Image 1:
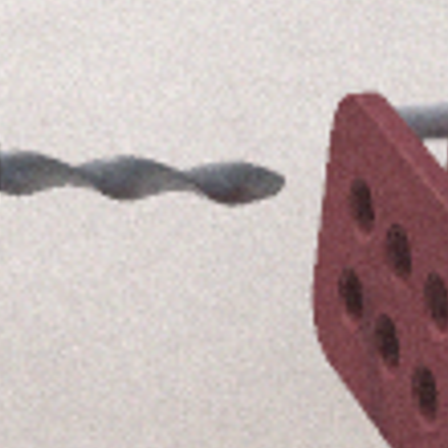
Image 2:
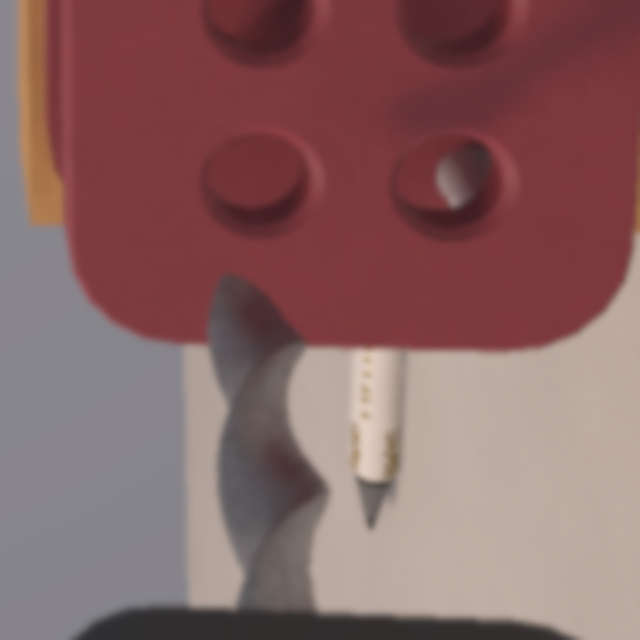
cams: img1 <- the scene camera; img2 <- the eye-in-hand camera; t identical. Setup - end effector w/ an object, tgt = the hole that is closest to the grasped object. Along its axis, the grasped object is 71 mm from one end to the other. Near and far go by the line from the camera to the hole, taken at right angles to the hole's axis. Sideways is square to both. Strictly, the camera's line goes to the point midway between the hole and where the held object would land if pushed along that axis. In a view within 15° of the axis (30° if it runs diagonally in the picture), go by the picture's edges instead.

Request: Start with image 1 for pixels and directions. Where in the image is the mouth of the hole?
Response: [361, 210]
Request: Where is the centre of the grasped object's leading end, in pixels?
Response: [275, 185]
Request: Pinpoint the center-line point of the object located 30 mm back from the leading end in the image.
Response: [60, 175]
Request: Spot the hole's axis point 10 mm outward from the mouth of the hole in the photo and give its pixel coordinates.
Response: [289, 215]
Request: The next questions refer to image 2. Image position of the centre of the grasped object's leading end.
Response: [253, 308]
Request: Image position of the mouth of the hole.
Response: [261, 183]
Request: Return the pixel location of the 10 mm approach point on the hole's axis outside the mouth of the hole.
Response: [292, 252]
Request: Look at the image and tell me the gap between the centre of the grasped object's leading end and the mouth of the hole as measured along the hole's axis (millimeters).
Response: 11.0 mm
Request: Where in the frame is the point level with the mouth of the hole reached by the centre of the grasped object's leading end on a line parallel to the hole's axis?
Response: [223, 228]
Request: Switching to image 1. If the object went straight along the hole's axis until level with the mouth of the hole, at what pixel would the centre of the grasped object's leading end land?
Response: [353, 179]
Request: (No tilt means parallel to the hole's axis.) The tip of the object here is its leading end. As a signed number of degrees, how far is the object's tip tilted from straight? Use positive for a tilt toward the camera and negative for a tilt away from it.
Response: -4.0°
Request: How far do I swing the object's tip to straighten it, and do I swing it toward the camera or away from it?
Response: 4.0°, toward the camera
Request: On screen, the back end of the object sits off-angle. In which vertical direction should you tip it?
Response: Down
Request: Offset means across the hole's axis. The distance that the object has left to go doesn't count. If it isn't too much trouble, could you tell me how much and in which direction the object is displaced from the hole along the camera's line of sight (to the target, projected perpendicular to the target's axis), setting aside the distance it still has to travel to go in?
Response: 1.8 mm away from the camera
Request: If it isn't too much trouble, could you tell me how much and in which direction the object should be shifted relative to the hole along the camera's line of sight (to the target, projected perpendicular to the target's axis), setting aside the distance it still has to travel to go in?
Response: 1.8 mm toward the camera
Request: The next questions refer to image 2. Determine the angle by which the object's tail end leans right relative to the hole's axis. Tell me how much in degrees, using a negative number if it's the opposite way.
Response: -7.0
